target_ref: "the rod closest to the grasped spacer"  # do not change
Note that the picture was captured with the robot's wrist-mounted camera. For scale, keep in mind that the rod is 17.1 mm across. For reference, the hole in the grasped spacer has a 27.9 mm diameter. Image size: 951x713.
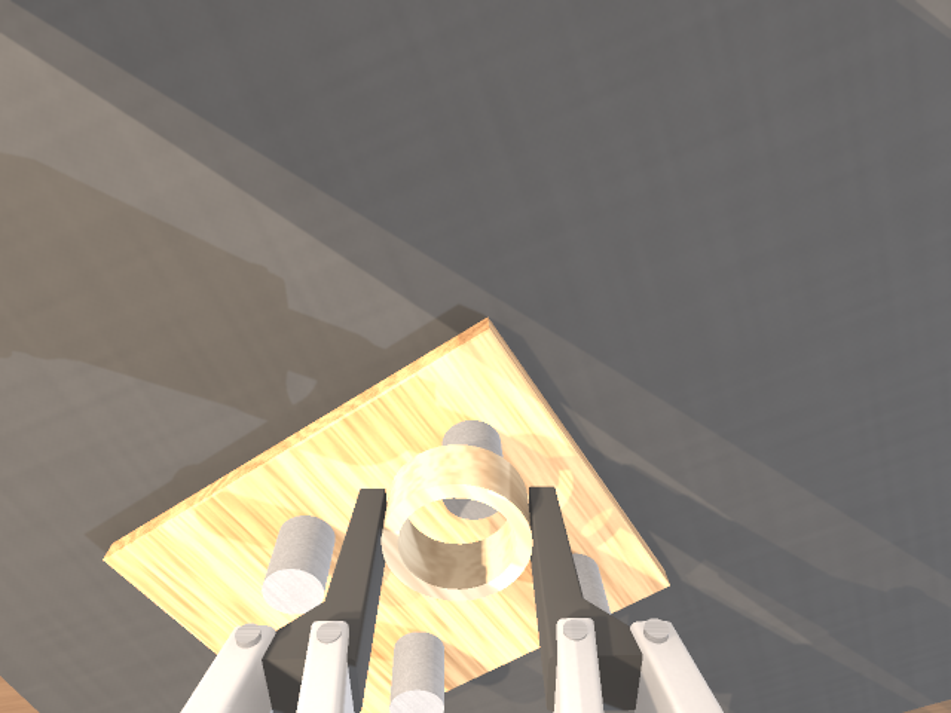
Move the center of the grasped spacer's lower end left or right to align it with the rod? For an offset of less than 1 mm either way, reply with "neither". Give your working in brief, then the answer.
Leading end at (458, 502), rod at (474, 493)
Gap along the axis ≈ 3.2 mm
Pushed straight on, it lands at (458, 494)
Its miss has a component of 16.5 px left
Scale that way ≈ 3.85 px/mm
Offset = 16.5 / 3.85 = 4.3 mm
=> Right
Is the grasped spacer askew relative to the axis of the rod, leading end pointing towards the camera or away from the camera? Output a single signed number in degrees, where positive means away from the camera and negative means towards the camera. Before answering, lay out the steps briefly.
If it were straight, the grasped spacer would be seen about 39° from end-on
It's seen about 38° from end-on
Its back end leans 39 - 38 = 1° towards the camera, so its leading end points away from the camera
=> 1
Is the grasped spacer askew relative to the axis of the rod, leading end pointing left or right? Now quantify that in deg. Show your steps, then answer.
Leading end at (458, 502)
10 mm back along its center line: (457, 528)
If it were straight, that would be at (458, 528)
The difference has a component of 1.5 px left
At about 4.12 px/mm, that's 1.5 / 4.12 = 0.4 mm
Its back end leans asin(0.4 / 10) = 2° that way, so its leading end points right
=> Right, 2°
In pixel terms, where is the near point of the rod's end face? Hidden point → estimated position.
(473, 467)
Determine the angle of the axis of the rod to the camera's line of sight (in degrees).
38°
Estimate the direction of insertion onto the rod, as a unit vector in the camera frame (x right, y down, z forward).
[-0.04, -0.45, 0.89]
